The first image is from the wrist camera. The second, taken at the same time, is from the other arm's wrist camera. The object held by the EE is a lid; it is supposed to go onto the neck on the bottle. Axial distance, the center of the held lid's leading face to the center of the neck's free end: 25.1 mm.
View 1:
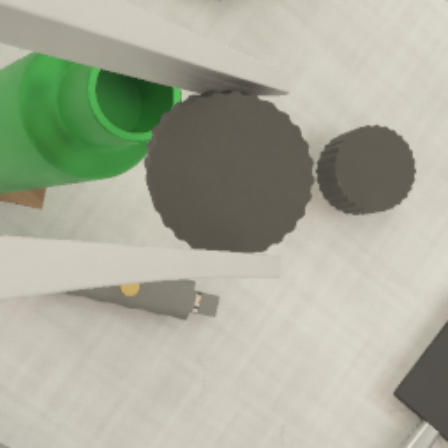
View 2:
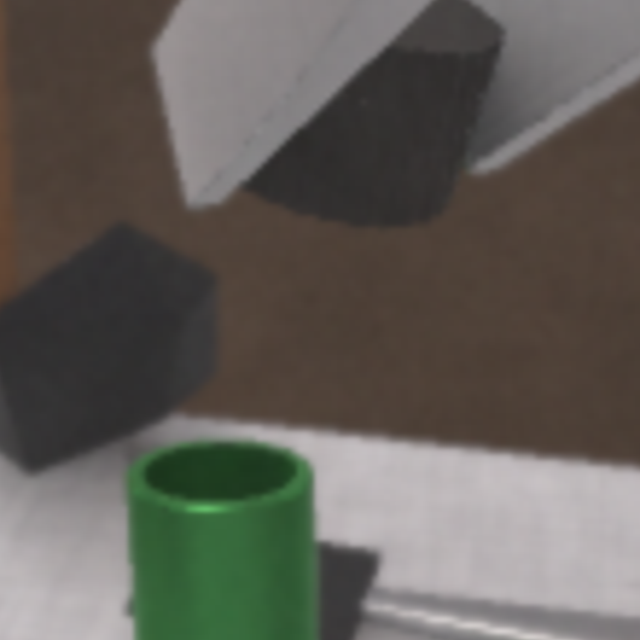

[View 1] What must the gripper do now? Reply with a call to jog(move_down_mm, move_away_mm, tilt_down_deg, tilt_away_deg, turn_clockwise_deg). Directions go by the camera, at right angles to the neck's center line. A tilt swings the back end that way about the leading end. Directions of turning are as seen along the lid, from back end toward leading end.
jog(-14.4, -1.3, -4, 19, 0)
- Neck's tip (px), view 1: (135, 92)
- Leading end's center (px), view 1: (221, 166)
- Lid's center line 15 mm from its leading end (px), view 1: (231, 175)
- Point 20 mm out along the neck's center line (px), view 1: (178, 78)
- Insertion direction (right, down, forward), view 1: [-0.52, -0.04, 0.85]
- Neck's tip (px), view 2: (219, 471)
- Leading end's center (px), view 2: (323, 165)
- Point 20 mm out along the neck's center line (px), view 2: (211, 252)
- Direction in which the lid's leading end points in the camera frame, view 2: [-0.19, 0.87, 0.46]
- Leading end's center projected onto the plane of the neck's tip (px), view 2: (328, 427)
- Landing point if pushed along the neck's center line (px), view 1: (164, 174)
